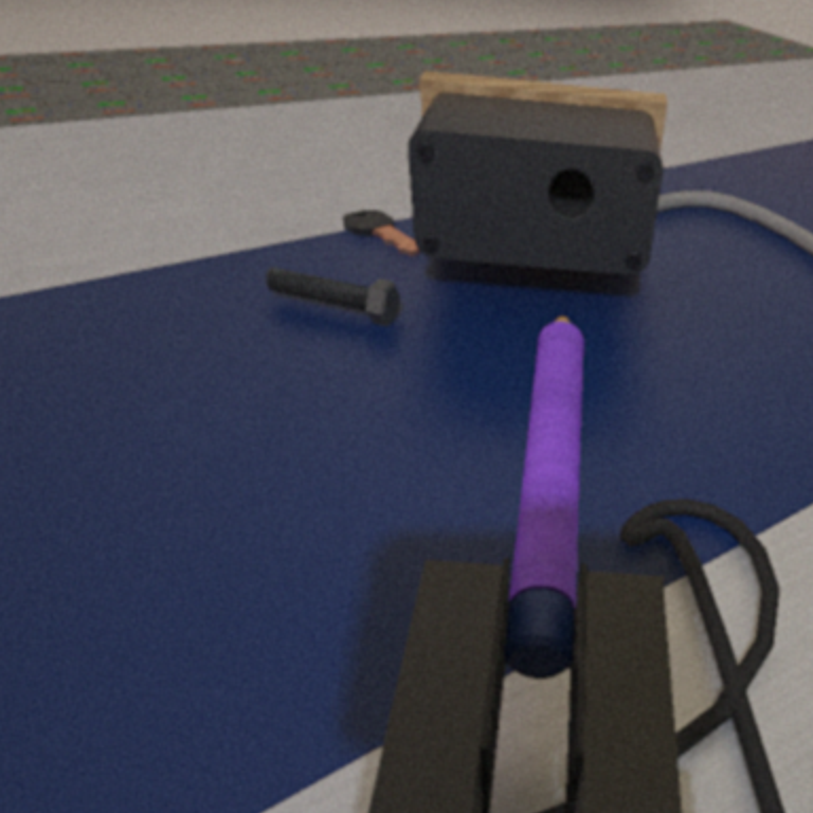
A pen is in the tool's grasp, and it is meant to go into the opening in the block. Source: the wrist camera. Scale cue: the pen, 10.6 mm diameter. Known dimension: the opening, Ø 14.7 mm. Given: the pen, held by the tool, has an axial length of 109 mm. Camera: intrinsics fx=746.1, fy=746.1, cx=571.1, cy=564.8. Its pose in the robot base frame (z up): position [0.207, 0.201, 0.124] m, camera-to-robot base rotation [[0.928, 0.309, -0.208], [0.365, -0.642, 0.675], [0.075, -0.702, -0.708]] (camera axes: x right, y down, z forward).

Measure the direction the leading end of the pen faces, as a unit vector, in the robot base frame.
[-0.34, 0.94, 0.00]
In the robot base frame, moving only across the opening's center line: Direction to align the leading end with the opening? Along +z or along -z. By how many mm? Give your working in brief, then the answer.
Move right ≈ -0.1 mm, along [0.94, 0.34, 0.00]
Move farther from the camera ≈ -4.7 mm, along [0.00, 0.00, -1.00]
z: -0.1 × 0.0 + -4.7 × -1.0 = 4.7 mm
So: 4.7 mm +z
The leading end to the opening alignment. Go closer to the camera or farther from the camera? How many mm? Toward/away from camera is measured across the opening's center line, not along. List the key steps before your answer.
Leading end at (562, 317), opening at (570, 194)
Gap along the axis ≈ 72.6 mm
Pushed straight in, it lands at (570, 209)
Its miss has a component of 15.5 px farther from the camera
Scale that way ≈ 3.29 px/mm
Offset = 15.5 / 3.29 = 4.7 mm
So: 4.7 mm closer
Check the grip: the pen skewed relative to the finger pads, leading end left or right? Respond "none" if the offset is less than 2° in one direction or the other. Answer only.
none
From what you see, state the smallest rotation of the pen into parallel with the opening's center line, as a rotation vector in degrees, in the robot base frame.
[0, 0, 0]
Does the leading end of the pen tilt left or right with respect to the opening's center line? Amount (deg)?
0°
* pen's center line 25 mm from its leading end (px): (559, 368)
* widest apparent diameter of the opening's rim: 49 px
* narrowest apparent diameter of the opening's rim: 46 px
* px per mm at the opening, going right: 3.2
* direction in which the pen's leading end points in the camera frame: [0.03, -0.71, 0.70]
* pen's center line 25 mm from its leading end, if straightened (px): (559, 368)
